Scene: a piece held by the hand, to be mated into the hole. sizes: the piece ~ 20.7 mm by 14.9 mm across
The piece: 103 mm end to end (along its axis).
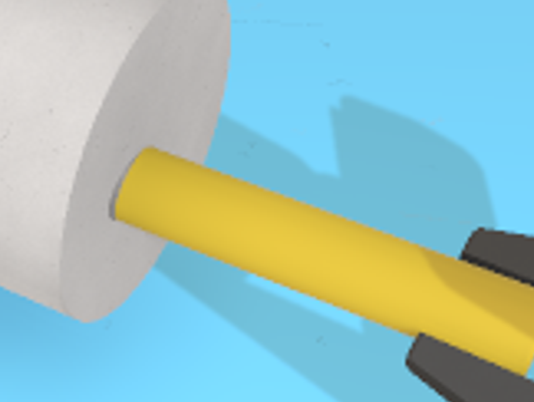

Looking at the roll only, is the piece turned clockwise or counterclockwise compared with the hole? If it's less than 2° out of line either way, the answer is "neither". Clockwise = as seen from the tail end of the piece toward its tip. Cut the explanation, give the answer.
counterclockwise

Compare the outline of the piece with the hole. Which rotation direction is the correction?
Clockwise

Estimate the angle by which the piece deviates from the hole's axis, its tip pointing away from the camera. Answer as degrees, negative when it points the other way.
0

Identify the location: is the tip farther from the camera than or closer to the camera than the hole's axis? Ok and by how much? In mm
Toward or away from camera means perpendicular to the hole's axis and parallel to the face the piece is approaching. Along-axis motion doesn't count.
Hard to tell from this view: probably between 9.0 mm closer and 2.0 mm farther. I'd look again from closer, or from another side.

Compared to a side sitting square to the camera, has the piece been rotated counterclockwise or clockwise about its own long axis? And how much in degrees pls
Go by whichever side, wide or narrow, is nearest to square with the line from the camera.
clockwise, 19°

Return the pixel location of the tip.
(134, 183)

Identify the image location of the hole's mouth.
(129, 185)

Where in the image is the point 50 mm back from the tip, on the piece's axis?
(319, 254)

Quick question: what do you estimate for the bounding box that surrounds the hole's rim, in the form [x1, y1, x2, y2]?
[108, 150, 150, 220]

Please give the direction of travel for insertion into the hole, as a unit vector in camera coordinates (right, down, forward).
[-0.84, -0.39, 0.38]

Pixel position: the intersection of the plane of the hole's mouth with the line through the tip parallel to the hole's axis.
(130, 181)

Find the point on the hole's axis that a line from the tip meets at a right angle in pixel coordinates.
(133, 186)
